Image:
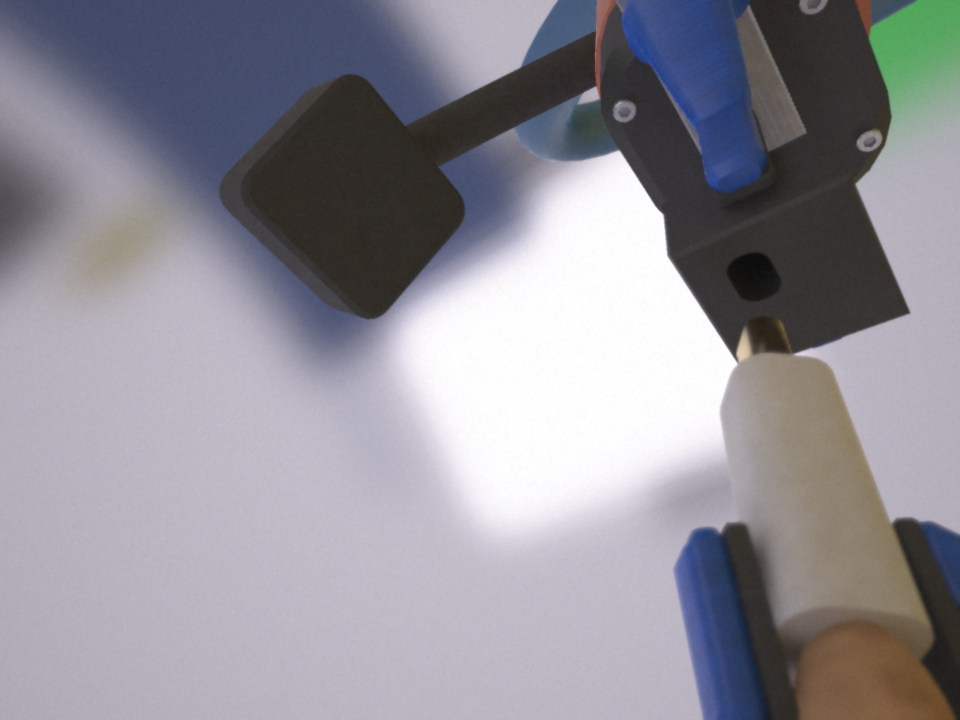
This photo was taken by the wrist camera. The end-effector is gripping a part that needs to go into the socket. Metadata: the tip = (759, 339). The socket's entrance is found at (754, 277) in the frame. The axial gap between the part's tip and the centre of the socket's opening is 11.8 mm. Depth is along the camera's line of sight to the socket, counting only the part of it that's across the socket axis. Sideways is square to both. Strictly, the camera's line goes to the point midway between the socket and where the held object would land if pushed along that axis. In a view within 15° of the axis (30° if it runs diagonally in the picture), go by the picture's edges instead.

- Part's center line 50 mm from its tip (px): (840, 640)
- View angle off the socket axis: 39.3 degrees
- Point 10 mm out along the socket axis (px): (763, 318)
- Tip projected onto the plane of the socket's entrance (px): (748, 290)
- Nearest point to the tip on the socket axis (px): (765, 326)
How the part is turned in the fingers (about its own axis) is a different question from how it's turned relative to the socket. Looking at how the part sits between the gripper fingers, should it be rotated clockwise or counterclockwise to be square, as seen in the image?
Counterclockwise
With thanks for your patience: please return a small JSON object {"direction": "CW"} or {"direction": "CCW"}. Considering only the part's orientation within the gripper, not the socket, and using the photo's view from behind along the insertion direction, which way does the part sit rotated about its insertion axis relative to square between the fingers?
{"direction": "CW"}
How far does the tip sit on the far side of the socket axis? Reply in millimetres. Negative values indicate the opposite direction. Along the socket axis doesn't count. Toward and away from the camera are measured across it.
2.4
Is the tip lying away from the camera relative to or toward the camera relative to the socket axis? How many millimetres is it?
Away, 2.4 mm
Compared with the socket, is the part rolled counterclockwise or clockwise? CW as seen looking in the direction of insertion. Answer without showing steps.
Clockwise
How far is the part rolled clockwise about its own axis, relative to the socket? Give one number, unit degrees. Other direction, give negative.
36.5
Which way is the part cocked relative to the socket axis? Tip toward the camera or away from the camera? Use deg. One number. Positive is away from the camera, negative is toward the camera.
5.9
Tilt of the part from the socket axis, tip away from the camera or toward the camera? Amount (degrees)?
Away, 5.9 degrees
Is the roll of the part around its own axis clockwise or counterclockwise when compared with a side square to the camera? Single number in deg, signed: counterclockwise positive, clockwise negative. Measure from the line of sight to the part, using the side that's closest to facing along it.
-25.3
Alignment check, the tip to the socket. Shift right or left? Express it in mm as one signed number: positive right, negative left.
1.2
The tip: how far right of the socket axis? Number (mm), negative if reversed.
-1.2
